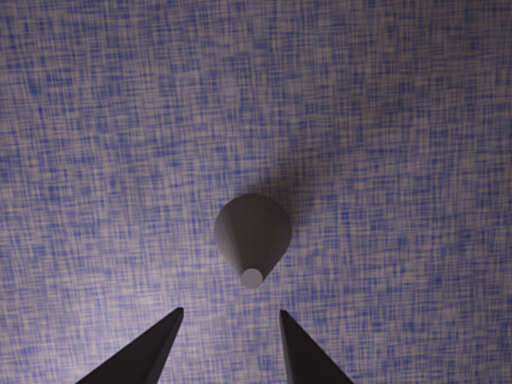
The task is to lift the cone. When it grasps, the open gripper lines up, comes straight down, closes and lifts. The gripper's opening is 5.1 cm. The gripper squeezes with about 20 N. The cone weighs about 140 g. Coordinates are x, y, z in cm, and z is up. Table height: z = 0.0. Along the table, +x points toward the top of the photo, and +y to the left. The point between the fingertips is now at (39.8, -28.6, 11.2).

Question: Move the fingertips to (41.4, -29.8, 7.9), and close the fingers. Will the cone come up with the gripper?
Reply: Yes.

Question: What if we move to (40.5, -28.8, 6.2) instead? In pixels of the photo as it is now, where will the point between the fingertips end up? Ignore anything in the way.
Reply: (239, 265)

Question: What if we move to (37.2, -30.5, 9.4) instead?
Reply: (265, 337)

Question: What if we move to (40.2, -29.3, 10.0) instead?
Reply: (246, 295)

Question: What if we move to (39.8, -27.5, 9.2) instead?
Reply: (215, 295)

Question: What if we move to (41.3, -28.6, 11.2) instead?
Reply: (231, 286)

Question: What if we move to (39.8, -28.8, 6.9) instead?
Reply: (239, 279)
